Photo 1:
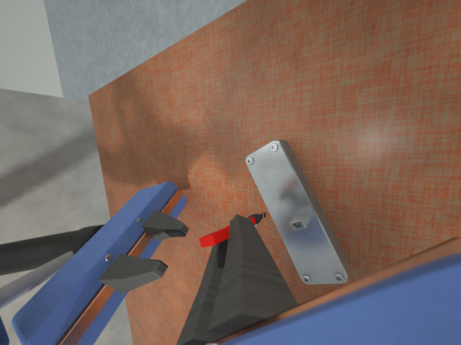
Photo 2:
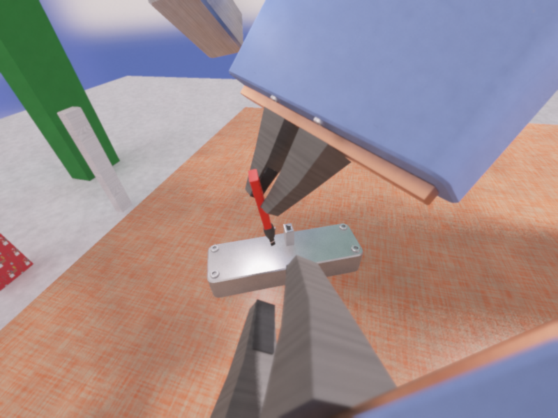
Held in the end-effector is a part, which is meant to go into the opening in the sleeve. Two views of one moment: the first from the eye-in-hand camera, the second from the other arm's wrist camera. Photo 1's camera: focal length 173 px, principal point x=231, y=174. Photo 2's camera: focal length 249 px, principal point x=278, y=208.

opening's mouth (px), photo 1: x=297, y=225
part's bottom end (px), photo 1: x=262, y=215
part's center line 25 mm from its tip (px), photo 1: x=242, y=225
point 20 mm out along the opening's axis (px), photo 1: x=288, y=239
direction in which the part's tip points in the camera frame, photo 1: [0.62, -0.04, 0.78]
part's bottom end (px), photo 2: x=272, y=242
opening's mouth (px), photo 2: x=288, y=227
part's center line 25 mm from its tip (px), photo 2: x=264, y=214
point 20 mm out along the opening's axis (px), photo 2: x=288, y=206
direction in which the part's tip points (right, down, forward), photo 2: [0.17, 0.73, 0.66]
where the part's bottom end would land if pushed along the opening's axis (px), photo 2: x=273, y=248
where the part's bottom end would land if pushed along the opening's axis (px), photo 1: x=266, y=212

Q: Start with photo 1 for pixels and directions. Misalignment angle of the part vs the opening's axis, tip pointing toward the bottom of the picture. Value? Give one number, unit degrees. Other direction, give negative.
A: +7

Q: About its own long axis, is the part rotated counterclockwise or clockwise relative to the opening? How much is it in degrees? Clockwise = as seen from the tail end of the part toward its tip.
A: Can't tell exactly from this view: probably between 18 deg clockwise and 11 deg counterclockwise. A closer look or another angle would help.

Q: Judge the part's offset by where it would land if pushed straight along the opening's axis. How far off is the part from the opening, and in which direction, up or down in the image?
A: 4 mm up

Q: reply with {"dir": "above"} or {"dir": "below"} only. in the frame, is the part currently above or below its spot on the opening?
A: {"dir": "above"}

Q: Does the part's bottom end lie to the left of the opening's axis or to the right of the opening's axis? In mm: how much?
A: left, 22 mm

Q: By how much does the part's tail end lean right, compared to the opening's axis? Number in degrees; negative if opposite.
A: -5

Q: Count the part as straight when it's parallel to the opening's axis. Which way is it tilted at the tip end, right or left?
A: right

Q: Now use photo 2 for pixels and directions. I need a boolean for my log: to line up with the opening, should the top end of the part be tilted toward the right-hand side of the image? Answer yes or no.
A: yes
